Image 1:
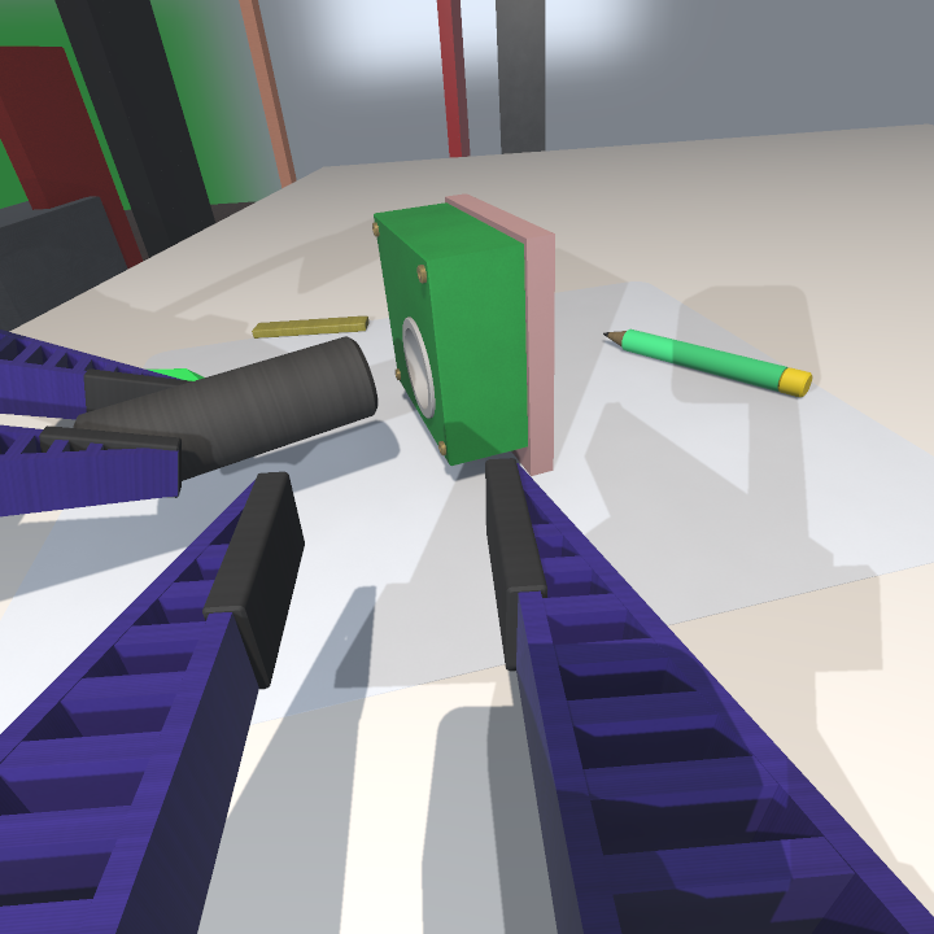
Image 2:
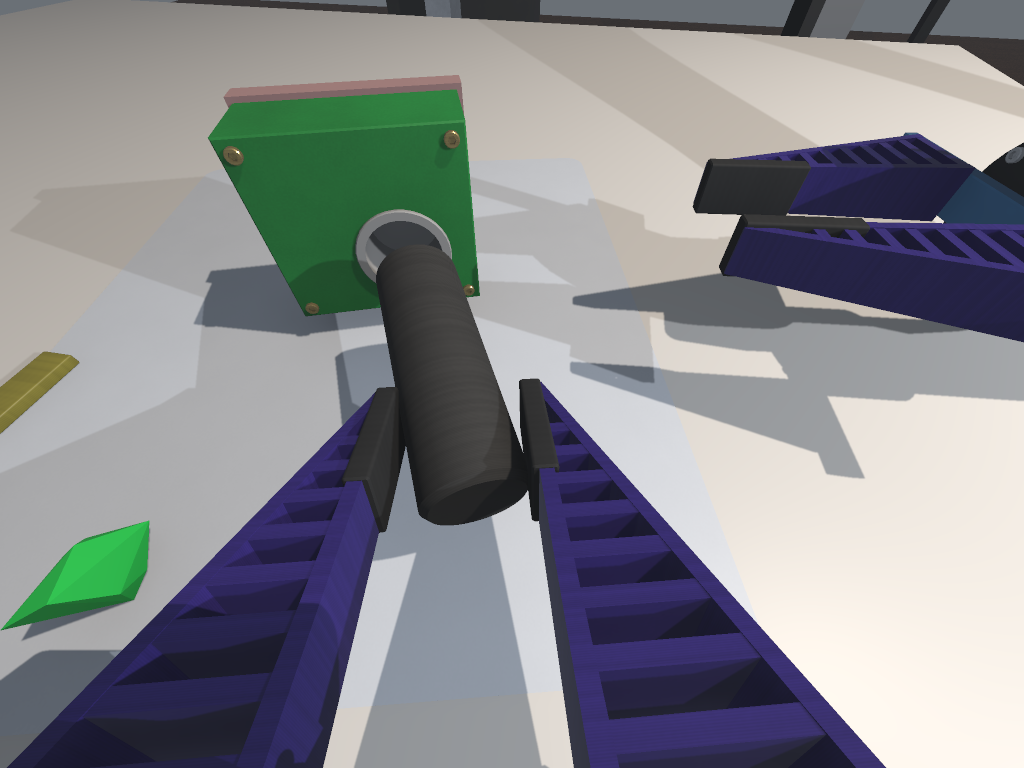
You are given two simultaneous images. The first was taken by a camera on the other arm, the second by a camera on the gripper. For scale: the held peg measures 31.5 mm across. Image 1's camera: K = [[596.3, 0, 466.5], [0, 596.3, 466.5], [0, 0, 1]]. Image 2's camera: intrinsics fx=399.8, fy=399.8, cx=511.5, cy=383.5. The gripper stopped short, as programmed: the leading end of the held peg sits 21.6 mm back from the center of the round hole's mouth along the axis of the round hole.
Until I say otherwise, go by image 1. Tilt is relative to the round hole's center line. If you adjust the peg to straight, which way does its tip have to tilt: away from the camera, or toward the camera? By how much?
Toward the camera, 6 degrees
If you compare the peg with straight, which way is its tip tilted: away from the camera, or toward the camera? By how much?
Away from the camera, 6 degrees
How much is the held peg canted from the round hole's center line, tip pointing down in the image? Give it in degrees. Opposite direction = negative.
-6
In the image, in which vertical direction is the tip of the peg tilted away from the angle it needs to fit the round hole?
Up
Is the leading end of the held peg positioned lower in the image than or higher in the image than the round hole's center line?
higher
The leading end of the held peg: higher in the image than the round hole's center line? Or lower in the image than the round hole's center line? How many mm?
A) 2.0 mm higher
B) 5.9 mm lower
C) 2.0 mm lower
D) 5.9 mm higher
A
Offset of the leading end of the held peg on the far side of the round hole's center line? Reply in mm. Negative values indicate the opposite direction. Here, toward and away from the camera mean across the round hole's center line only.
-6.7
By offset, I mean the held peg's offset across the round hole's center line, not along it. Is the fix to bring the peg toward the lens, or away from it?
Away from the lens, 6.7 mm.
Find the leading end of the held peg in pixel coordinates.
(364, 375)
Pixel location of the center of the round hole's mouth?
(416, 369)
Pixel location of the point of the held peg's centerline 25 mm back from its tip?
(301, 395)
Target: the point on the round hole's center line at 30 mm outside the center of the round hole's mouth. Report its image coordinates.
(342, 384)
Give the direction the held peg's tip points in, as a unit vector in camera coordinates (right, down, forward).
[0.89, -0.35, 0.30]
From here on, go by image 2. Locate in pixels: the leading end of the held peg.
(416, 276)
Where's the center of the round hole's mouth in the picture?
(405, 256)
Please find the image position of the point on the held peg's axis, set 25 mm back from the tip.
(428, 319)
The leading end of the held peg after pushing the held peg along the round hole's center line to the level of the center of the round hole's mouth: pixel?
(415, 245)
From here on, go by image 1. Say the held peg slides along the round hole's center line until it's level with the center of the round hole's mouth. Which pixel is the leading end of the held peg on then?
(418, 363)
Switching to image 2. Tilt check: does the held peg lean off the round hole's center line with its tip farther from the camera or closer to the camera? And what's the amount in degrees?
1° closer
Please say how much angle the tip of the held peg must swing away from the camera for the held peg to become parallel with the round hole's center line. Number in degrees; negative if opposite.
1
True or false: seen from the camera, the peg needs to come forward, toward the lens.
False
